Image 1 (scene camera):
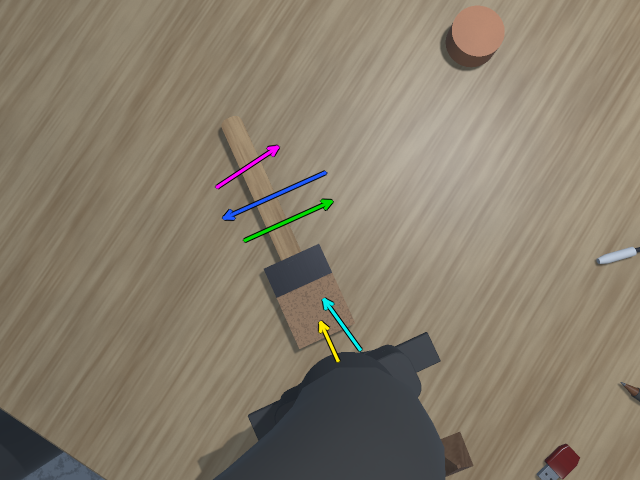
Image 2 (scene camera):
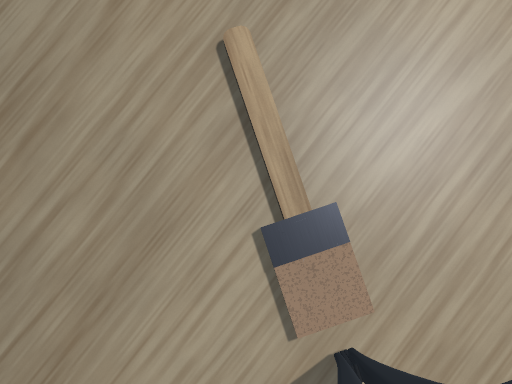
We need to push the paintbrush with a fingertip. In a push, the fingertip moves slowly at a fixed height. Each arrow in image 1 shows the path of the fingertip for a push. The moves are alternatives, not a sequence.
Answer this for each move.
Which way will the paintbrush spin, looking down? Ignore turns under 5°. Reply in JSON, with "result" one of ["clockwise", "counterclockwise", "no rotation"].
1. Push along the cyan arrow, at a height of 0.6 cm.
{"result": "no rotation"}
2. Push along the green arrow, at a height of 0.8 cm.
{"result": "clockwise"}
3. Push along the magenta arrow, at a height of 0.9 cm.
{"result": "clockwise"}
